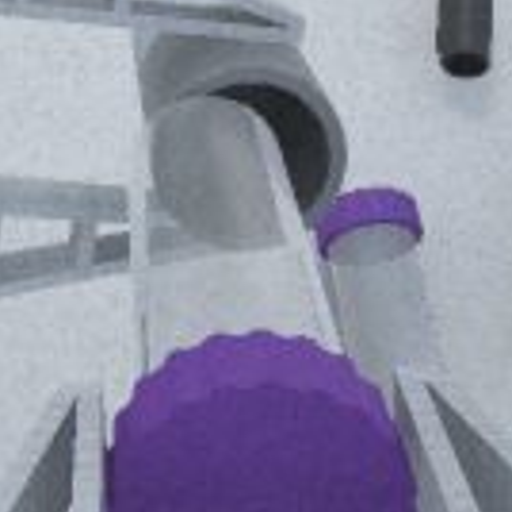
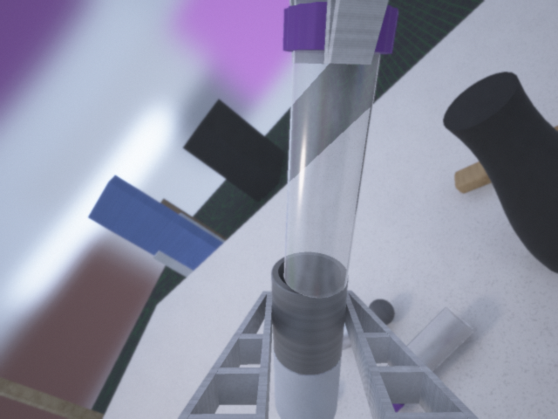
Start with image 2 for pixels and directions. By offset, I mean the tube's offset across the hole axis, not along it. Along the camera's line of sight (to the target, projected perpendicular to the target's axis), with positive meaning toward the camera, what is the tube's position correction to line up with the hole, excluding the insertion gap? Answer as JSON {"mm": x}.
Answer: {"mm": -5.6}

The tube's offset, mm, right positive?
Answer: 1.8 mm

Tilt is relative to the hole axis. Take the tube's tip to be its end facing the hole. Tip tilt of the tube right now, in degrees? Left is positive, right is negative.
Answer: +3°

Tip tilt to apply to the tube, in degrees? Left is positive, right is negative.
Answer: -3°
